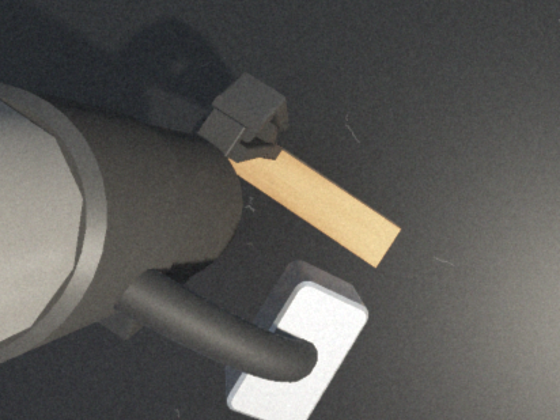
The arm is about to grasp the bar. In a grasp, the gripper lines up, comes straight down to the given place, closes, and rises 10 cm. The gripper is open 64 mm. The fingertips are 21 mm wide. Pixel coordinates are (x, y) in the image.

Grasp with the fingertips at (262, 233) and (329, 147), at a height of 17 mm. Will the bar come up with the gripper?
No
